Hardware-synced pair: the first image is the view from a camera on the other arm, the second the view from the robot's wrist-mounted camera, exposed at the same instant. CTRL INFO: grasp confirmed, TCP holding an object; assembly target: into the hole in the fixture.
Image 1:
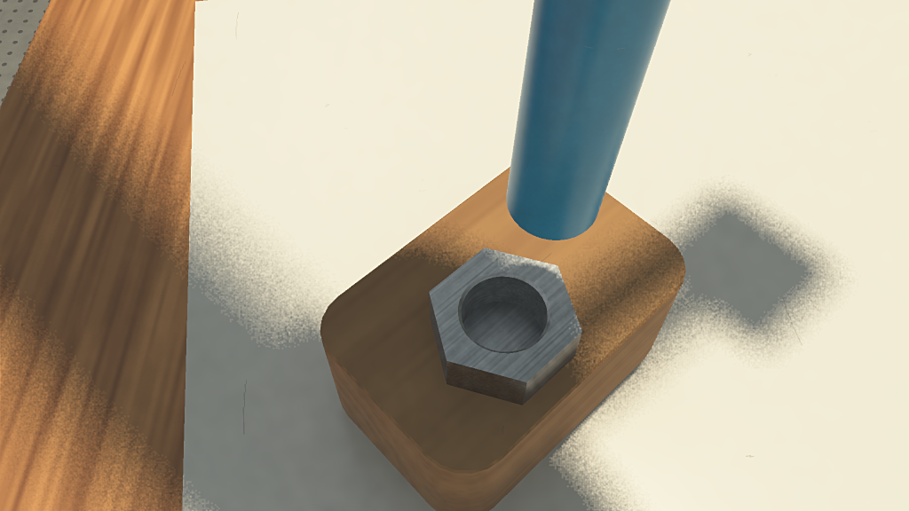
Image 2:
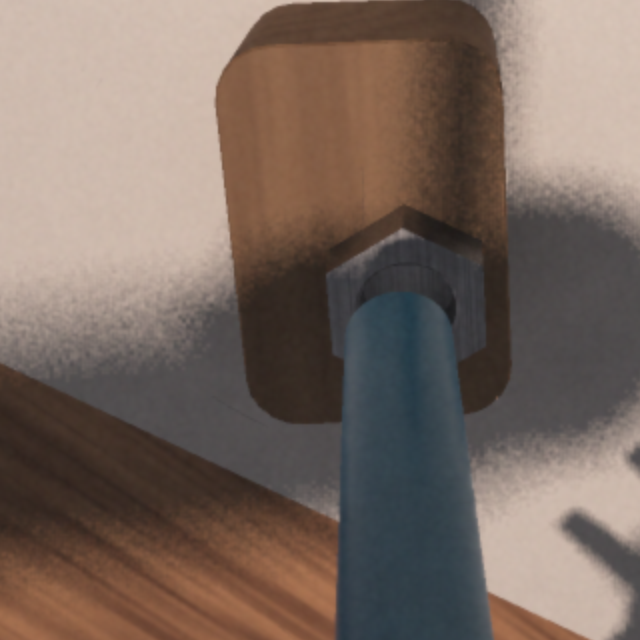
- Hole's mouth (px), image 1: (504, 311)
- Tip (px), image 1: (552, 200)
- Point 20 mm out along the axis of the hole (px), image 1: (510, 260)
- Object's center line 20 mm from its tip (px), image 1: (568, 133)
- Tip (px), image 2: (399, 339)
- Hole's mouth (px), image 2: (407, 310)
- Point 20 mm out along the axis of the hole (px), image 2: (403, 363)
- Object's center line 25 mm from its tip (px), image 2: (403, 427)
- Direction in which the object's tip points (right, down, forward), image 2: [-0.14, -0.34, 0.93]
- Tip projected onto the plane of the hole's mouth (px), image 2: (405, 261)
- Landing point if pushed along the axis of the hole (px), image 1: (537, 283)
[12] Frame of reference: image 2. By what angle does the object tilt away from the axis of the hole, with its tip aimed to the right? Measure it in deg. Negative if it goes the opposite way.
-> -4
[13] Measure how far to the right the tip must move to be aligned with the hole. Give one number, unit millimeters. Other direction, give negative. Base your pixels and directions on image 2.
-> 1.1
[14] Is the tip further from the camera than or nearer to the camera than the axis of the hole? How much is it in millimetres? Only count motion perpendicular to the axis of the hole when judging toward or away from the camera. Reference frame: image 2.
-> Nearer, 10.3 mm
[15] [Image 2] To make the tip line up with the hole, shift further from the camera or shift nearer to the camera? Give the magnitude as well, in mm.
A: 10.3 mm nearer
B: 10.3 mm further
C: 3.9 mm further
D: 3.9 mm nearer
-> B
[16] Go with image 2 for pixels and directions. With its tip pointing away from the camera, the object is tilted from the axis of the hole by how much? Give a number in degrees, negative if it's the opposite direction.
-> -2
